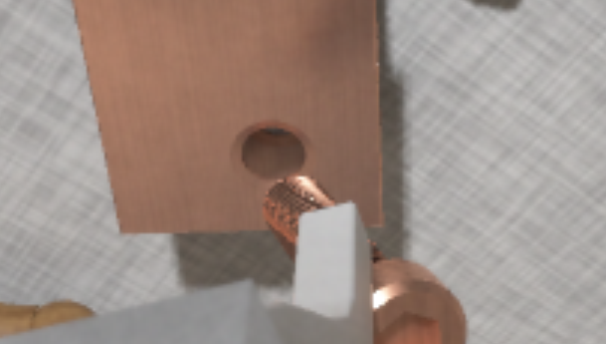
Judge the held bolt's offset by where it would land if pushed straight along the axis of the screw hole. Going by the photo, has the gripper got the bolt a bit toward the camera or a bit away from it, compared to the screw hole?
A bit toward the camera, 8.4 mm.
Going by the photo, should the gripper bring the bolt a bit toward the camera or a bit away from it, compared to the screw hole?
A bit away from the camera, 8.4 mm.
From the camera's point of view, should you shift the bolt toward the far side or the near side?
The far side
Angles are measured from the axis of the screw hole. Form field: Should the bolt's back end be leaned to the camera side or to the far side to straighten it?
The back end should be leaned 16° to the far side.
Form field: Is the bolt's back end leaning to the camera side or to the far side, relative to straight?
The back end leans 16° to the camera side.
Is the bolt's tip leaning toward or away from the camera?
It's leaning away from the camera.
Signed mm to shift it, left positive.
4.1 mm
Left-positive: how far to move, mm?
4.1 mm
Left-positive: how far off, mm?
-4.1 mm
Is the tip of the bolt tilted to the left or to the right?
The tip is tilted to the left.
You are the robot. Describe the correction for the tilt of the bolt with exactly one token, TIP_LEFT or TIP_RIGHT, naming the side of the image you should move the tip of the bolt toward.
TIP_RIGHT
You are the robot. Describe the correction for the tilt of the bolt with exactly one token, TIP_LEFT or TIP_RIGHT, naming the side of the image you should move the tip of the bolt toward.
TIP_RIGHT
